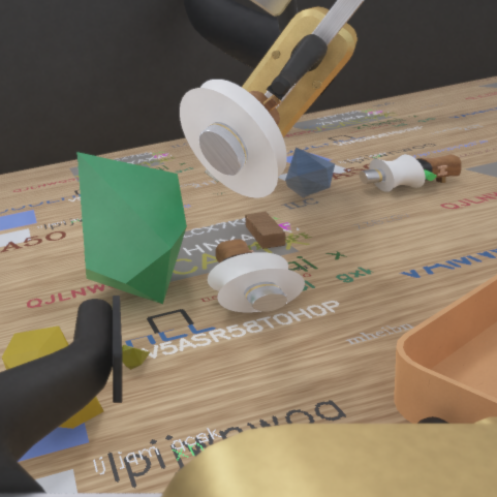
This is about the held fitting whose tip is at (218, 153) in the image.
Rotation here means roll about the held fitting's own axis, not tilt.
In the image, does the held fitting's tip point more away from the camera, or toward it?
toward
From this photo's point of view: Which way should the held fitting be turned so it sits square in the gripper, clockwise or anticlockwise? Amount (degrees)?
anticlockwise, 14°
